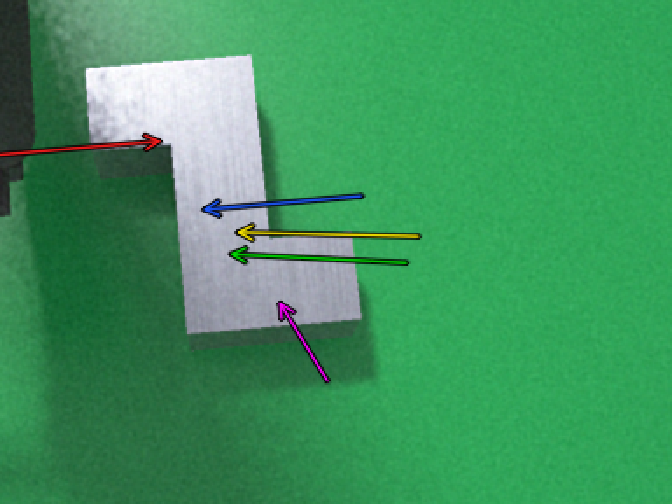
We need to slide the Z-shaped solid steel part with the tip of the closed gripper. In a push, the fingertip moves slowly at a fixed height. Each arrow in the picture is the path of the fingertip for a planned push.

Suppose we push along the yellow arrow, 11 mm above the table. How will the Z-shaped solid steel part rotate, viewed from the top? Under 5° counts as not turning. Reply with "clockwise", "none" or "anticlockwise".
clockwise
